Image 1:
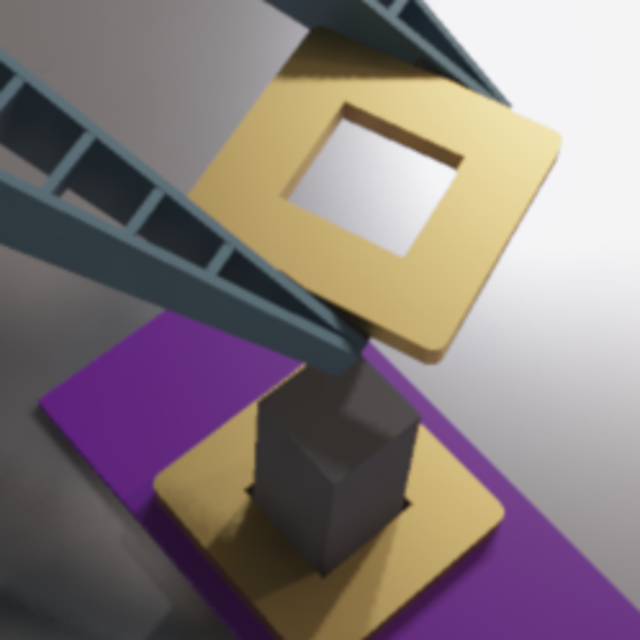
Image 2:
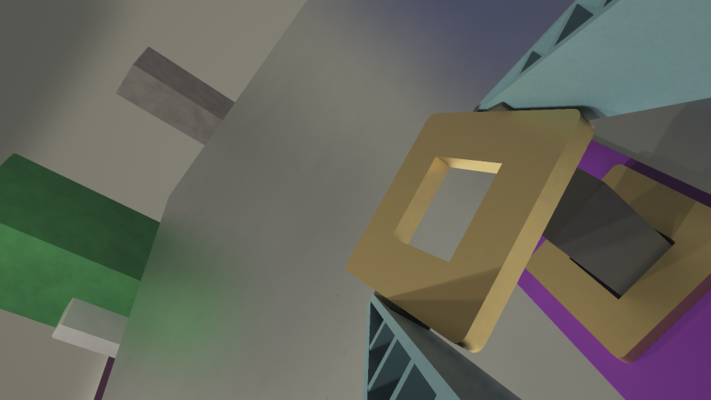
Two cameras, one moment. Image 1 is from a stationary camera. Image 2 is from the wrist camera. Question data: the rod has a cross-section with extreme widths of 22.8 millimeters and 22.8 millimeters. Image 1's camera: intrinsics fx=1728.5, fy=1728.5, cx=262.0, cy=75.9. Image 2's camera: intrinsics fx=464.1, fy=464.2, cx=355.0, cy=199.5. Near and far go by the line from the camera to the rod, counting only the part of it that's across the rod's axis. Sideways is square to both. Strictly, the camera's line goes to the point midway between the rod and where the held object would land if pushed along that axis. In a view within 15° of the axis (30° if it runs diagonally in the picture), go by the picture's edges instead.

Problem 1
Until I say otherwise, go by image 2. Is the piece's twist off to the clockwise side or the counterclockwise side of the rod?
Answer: counterclockwise
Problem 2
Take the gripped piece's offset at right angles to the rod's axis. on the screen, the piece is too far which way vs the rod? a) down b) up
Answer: a
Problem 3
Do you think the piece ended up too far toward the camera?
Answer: Yes
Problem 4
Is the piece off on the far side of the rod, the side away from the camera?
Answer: No
